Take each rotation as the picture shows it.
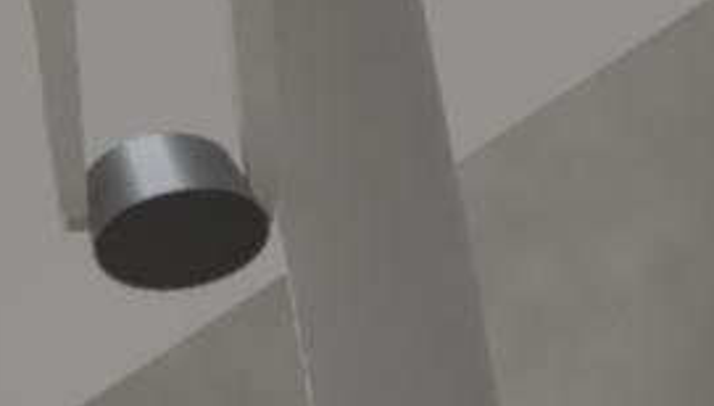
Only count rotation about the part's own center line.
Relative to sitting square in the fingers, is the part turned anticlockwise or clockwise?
Anticlockwise
